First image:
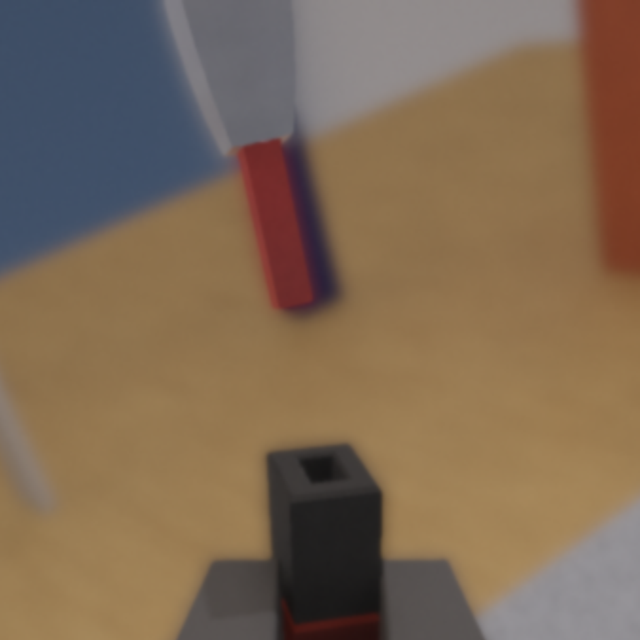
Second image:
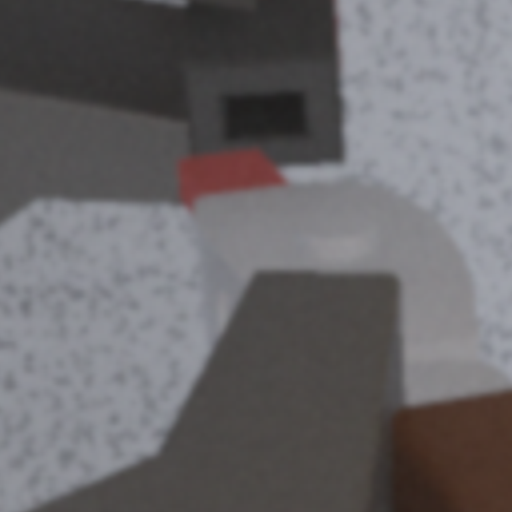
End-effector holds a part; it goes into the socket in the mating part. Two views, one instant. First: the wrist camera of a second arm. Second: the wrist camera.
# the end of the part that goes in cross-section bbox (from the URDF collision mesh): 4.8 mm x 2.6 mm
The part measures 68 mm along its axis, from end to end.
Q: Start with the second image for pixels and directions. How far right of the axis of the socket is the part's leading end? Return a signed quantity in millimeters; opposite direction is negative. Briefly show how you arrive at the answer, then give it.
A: Leading end at (218, 174), socket at (263, 116)
Gap along the axis ≈ 13.8 mm
Pushed straight in, it lands at (224, 82)
Its miss has a component of 40.9 px left
Scale that way ≈ 15.82 px/mm
Offset = 40.9 / 15.82 = 2.6 mm
=> -2.6
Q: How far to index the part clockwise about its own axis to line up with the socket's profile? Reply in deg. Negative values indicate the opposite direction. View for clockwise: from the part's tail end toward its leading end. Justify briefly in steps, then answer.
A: Across its leading end, its midline runs from (178, 179) to (258, 169)
Matched to the socket, that would run from (178, 181) to (258, 168)
So it's rolled about 2° clockwise
=> -2
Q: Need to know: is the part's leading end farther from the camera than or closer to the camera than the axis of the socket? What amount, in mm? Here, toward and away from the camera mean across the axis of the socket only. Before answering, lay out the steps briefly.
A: The second image: leading end at (218, 174), socket at (263, 116)
The first image: leading end at (292, 306), socket at (322, 466)
Let g be the gap along the axis, d the offset away from the second image's camera, and s the offset to the right in the second image
s ≈ -2.6 mm
In the second image it looks 3.5 mm out along the axis: 0.4 g + 0.92 d + 0.02 s = 3.5
In the first image it looks 11.5 mm out along the axis: 0.91 g + 0.04 d + 0.41 s = 11.5
Solving: g = 13.9 mm, d = -2.2 mm
=> 2.2 mm closer
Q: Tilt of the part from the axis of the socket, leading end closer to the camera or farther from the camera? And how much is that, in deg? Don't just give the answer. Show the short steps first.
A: Leading end at (218, 174)
30 mm back along its center line: (366, 341)
If it were straight, that would be at (201, 440)
The difference has a component of 92.7 px closer to the camera
At about 17.92 px/mm, that's 92.7 / 17.92 = 5.2 mm
Its tail end leans asin(5.2 / 30) = 10° that way, so its leading end points farther from the camera
=> 10° farther
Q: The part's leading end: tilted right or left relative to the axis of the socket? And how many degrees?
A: 15° left
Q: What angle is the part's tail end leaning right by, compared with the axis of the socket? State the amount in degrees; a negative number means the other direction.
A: 15
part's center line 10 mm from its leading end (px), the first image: (260, 157)
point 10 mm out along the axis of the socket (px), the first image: (319, 345)
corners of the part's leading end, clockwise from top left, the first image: (270, 310), (304, 302), (315, 302), (279, 310)
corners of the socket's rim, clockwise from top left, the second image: (220, 97), (302, 92), (306, 135), (225, 140)
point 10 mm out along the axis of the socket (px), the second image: (262, 183)
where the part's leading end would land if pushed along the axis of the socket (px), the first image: (298, 481)
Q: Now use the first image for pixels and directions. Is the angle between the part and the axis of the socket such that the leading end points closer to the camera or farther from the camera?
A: closer
